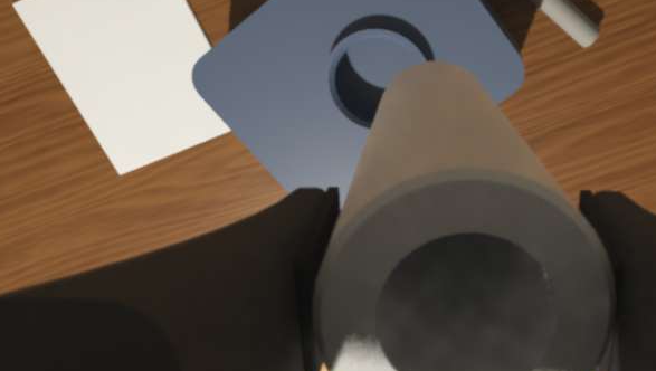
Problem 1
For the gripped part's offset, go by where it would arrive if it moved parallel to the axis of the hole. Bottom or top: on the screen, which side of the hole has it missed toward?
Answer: top
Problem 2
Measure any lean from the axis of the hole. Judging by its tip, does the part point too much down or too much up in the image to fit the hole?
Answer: down
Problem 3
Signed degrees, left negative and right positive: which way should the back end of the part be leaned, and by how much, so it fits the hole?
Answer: -5.3°
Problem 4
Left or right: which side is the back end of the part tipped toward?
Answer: Right
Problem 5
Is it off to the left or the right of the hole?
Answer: right
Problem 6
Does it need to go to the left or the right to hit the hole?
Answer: left
